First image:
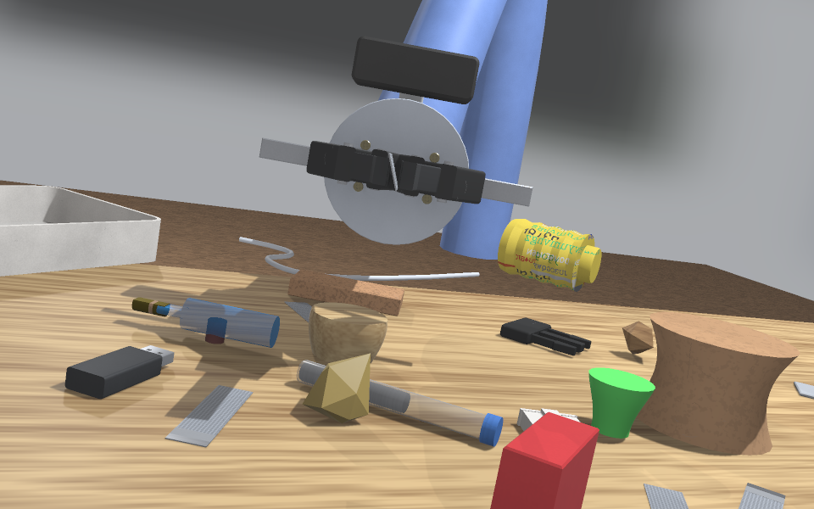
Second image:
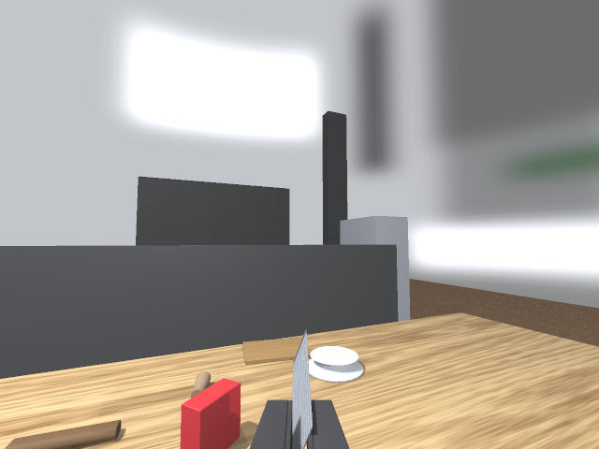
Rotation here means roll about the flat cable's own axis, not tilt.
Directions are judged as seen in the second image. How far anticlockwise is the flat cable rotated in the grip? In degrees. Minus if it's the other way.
-21
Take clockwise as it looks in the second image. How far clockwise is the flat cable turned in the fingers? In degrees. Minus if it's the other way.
21
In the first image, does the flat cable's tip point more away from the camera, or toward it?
toward
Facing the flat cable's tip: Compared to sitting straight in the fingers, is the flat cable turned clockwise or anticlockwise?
anticlockwise
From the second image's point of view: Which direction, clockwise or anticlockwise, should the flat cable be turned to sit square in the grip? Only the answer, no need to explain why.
anticlockwise
